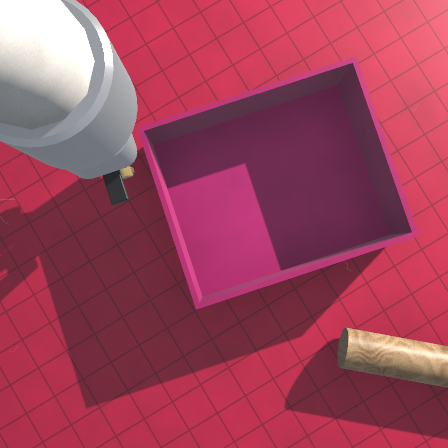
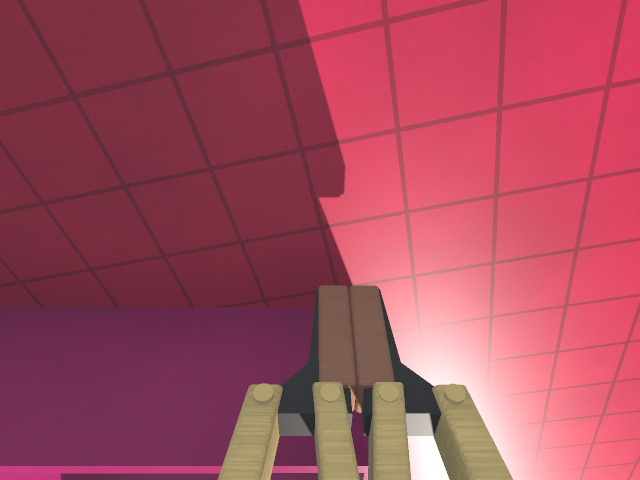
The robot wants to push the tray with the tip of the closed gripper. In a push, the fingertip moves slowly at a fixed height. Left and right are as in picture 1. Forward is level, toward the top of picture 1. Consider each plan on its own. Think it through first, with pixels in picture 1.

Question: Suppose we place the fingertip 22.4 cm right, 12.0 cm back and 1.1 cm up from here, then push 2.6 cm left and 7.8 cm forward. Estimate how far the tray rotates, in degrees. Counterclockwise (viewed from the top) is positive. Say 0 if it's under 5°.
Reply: Center of mass: [272, 187]
Path: [404, 303] to [370, 204]
Looking along the push, its line passes 6.8 cm right of the center of mass.
Pushing on the right turns it counterclockwise.
Answer: 18

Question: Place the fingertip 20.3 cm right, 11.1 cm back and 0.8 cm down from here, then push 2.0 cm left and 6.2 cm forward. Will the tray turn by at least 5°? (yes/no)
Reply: Center of mass: [272, 187]
Path: [370, 290] to [345, 215]
Looking along the push, its line passes 5.1 cm right of the center of mass.
Pushing on the right turns it counterclockwise.
Answer: yes

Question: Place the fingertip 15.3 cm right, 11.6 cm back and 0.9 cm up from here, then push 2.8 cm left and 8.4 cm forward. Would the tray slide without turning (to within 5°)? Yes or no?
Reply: Center of mass: [272, 187]
Path: [312, 298] to [277, 193]
Looking along the push, its line passes 0.1 cm right of the center of mass.
That leaves almost no lever to turn it.
Answer: Yes
